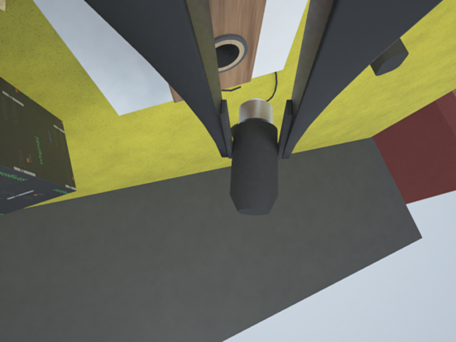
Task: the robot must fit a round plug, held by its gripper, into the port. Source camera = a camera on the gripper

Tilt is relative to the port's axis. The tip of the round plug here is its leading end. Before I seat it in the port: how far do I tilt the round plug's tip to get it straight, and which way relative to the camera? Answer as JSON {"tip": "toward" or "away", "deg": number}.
{"tip": "toward", "deg": 11}
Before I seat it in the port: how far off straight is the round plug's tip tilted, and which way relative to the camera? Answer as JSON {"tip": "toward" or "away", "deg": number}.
{"tip": "away", "deg": 11}
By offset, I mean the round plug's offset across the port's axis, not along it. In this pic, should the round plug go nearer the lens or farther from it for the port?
Nearer
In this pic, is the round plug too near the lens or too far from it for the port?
Too far
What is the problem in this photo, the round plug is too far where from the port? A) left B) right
B
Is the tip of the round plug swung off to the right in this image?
Yes.
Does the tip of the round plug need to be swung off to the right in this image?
No.
